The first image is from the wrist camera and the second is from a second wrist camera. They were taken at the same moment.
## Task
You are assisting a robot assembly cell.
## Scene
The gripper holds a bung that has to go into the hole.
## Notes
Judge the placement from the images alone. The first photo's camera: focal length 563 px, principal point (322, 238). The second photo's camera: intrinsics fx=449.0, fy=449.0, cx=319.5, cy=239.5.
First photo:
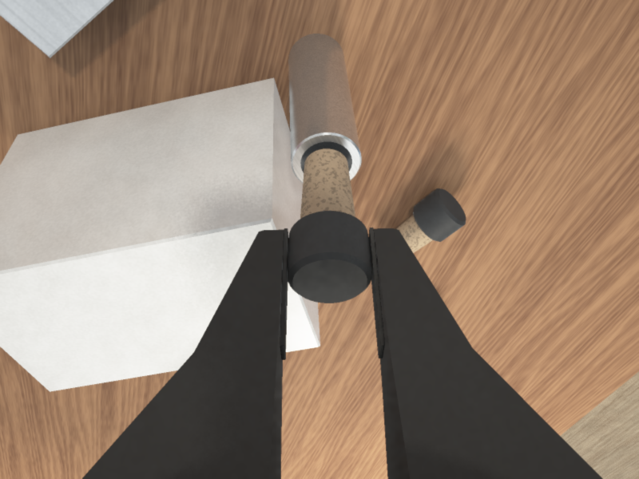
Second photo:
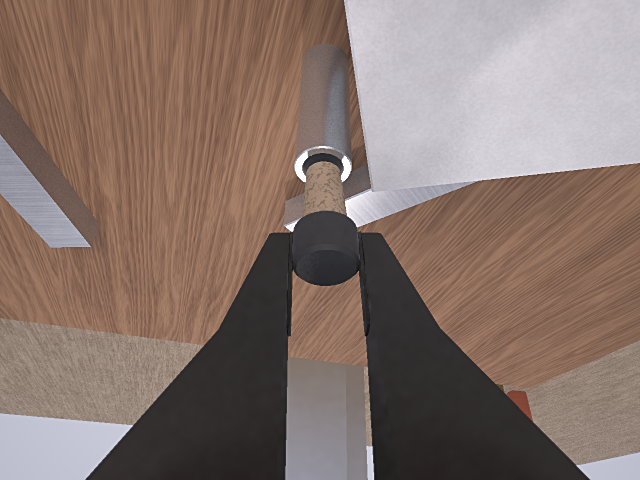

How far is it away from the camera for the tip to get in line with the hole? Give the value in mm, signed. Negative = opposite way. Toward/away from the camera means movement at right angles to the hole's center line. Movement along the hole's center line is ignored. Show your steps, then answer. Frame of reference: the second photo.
The second photo: tip at (323, 175), hole at (322, 168)
The first photo: tip at (326, 165), hole at (326, 163)
Let g be the gap along the axis, d the offset away from the second photo's camera, and s the offset to the right in the second photo
s ≈ 0.2 mm
In the second photo it looks 1.9 mm out along the axis: 0.71 g + 0.7 d = 1.9
In the first photo it looks 0.5 mm out along the axis: 0.61 g - 0.79 d - 0.06 s = 0.5
Solving: g = 1.9 mm, d = 0.8 mm
=> -0.8
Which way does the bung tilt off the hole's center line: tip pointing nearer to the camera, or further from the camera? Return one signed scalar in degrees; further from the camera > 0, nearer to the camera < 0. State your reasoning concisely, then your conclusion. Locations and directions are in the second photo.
If it were straight, the bung would be seen about 46° from end-on
It's seen about 42° from end-on
Its back end leans 46 - 42 = 4° nearer to the camera, so its tip points further from the camera
=> 4
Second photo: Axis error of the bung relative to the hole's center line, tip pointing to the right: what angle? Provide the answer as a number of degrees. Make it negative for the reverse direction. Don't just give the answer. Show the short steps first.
Tip at (323, 175)
30 mm back along its center line: (325, 255)
If it were straight, that would be at (321, 261)
The difference has a component of 4.4 px to the right
At about 3.95 px/mm, that's 4.4 / 3.95 = 1.1 mm
Its back end leans asin(1.1 / 30) = 2° that way, so its tip points to the left
=> -2
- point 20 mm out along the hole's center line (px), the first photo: (331, 219)
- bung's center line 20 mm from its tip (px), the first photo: (328, 228)
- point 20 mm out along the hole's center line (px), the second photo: (321, 222)
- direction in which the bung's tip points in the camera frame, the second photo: [-0.02, -0.76, 0.65]
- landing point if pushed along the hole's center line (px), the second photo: (323, 170)
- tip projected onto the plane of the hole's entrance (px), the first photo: (325, 160)
